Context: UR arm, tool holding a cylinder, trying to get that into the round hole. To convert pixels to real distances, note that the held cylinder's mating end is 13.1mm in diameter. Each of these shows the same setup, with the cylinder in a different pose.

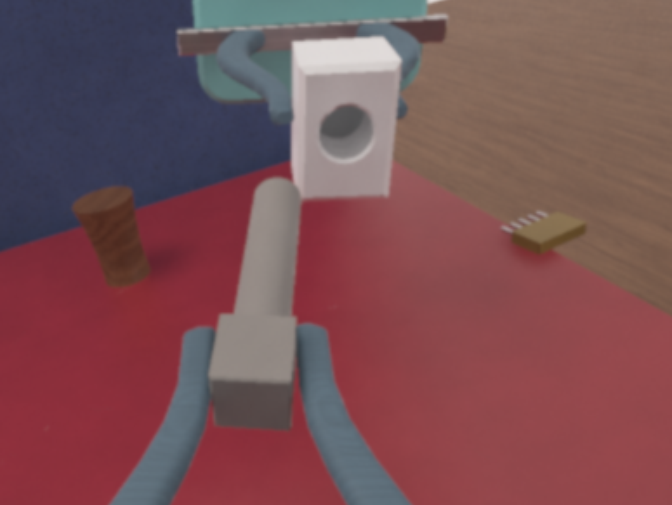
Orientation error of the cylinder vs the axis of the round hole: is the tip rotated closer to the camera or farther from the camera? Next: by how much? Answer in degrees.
Closer, 8.8°

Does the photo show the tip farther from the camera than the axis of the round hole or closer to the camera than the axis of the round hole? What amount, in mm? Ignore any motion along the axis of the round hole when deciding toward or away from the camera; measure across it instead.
Farther, 9.6 mm

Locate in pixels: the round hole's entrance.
(346, 134)

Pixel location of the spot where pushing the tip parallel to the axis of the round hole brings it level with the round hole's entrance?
(276, 185)

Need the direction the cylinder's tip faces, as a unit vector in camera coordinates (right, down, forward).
[0.13, -0.72, 0.68]

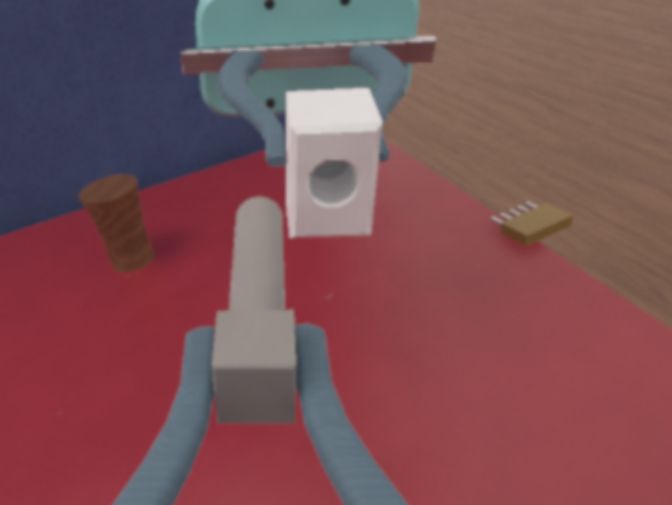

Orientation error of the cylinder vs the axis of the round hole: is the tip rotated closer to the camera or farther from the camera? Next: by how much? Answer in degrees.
Farther, 0.5°

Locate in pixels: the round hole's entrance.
(333, 183)

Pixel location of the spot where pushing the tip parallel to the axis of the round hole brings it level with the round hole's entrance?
(258, 184)

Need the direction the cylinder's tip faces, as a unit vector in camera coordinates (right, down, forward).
[0.05, -0.64, 0.77]

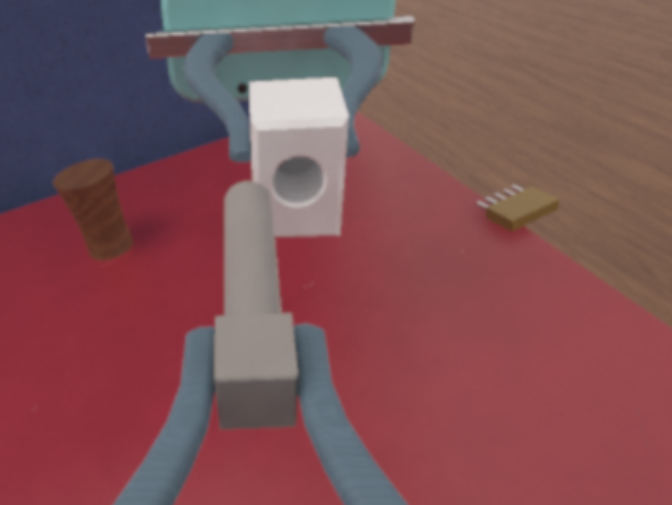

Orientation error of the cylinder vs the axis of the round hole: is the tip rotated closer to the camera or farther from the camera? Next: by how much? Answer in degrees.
Closer, 3.7°

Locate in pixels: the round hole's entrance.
(298, 182)

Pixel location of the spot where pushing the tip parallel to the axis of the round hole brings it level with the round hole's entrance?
(247, 184)

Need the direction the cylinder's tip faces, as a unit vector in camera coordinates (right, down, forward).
[0.00, -0.71, 0.70]
